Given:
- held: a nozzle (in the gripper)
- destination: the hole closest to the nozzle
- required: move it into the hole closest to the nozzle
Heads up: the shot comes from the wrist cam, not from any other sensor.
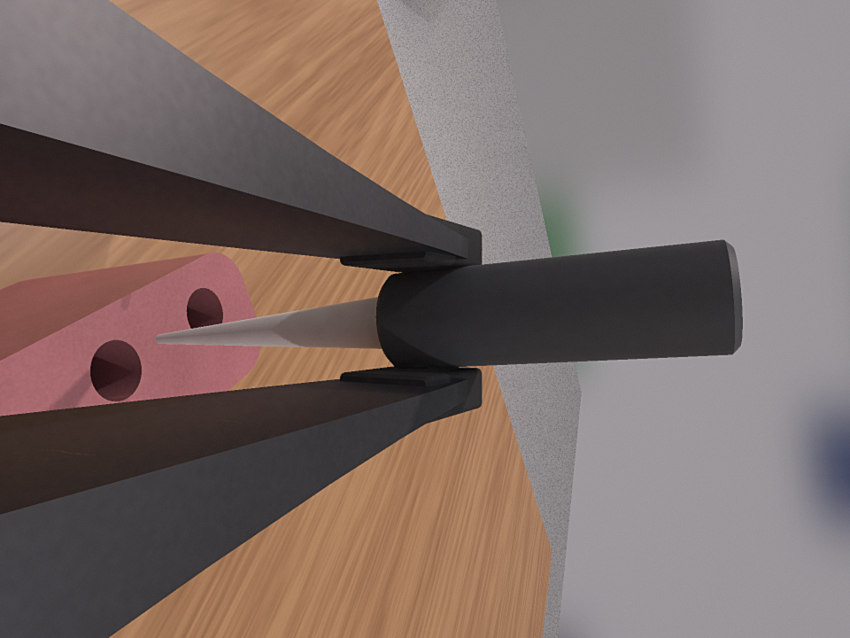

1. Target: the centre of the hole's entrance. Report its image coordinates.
[117, 370]
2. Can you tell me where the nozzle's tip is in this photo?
[159, 339]
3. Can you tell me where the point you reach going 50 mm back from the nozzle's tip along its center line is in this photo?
[398, 321]
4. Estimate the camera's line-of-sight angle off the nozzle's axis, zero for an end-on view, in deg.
46°
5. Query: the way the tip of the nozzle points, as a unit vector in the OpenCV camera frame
[-0.93, 0.07, 0.35]
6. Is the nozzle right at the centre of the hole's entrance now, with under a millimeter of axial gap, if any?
no
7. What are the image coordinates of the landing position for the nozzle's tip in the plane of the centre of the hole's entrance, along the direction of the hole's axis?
[120, 342]
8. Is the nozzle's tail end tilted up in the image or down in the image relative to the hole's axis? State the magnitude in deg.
0°
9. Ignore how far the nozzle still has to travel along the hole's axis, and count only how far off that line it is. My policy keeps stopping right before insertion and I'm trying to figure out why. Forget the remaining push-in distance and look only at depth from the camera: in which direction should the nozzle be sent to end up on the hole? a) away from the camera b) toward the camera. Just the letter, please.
b
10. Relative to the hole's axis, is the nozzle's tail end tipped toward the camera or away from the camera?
away
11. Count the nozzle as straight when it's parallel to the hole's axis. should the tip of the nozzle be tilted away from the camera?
yes
